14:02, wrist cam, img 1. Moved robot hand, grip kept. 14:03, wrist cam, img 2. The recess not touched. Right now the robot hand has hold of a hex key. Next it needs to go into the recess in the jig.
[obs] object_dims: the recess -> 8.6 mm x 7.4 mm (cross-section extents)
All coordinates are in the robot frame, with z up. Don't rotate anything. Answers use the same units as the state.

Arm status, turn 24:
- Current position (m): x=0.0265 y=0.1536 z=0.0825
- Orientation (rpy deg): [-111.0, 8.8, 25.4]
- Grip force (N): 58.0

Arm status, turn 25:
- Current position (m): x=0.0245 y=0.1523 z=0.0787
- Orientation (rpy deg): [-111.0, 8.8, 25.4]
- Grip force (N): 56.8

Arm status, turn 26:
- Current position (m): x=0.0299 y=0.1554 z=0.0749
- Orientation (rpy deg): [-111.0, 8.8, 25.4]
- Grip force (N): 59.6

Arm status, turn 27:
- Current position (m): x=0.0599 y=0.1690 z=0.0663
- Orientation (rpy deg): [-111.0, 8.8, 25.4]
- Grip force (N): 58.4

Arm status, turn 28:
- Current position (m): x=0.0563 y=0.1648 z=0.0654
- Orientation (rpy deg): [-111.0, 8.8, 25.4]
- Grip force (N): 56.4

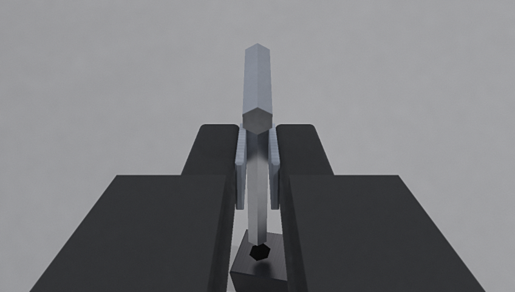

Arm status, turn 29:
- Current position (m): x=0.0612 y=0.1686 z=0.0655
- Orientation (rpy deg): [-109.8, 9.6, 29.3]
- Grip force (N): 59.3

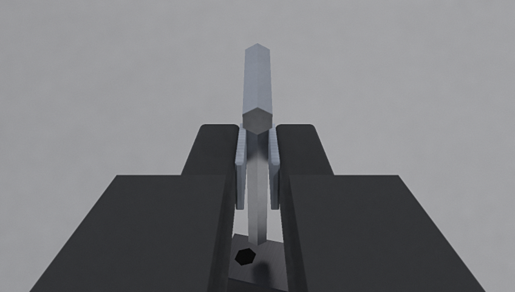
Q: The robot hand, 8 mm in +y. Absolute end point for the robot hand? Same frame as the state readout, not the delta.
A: x=0.0612 y=0.1766 z=0.0655
